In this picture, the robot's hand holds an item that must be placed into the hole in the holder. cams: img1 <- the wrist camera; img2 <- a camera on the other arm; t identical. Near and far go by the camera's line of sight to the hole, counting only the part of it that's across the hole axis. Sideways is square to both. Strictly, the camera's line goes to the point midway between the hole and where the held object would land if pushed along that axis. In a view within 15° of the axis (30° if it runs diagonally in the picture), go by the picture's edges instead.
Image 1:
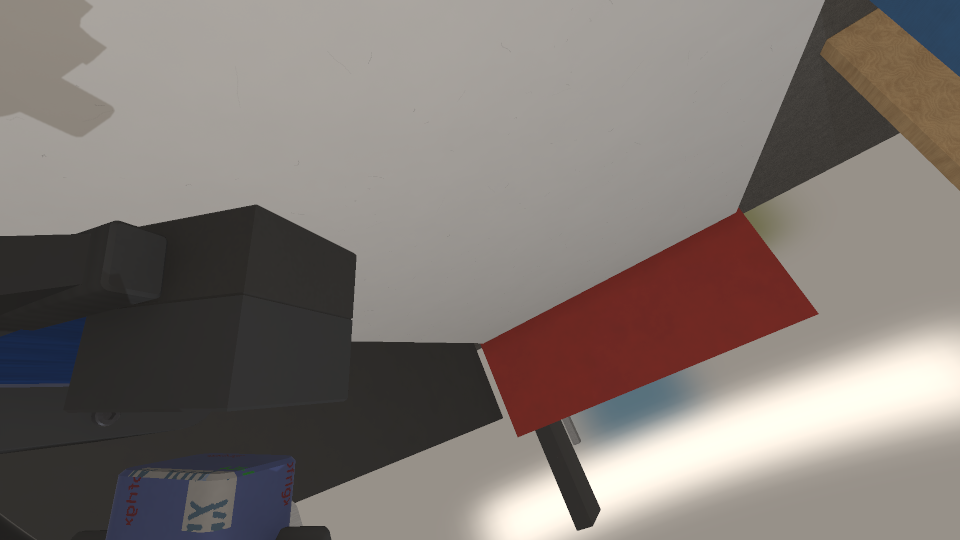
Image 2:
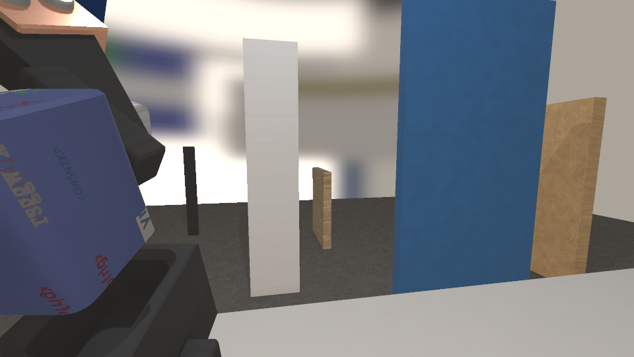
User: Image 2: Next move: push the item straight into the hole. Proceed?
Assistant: Yes. It's lined up and straight, so guide it straight in.

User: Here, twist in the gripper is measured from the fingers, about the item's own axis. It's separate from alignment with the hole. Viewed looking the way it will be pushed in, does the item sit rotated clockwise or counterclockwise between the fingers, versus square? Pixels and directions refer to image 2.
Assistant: counterclockwise

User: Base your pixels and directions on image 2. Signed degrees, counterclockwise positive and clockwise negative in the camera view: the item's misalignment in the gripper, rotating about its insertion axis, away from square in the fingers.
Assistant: 17°

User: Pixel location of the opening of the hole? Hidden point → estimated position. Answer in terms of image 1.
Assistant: [220, 406]

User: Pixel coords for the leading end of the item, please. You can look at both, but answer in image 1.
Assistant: [213, 462]

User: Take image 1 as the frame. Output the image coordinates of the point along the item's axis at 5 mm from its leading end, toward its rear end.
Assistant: [207, 500]

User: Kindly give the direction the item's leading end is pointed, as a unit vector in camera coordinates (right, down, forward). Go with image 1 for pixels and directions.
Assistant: [-0.03, -0.96, 0.27]

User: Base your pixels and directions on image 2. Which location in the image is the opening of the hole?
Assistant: [105, 294]

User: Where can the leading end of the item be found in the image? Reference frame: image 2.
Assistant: [88, 263]

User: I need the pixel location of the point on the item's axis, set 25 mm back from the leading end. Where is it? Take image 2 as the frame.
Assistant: [8, 120]

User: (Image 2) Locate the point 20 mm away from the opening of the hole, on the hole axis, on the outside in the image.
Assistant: [54, 203]

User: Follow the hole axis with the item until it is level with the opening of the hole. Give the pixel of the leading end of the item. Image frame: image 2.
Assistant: [105, 294]

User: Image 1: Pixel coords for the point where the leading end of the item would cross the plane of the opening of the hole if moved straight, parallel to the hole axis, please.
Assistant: [221, 406]

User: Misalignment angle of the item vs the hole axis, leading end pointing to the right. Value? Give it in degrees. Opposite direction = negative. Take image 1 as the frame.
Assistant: 0
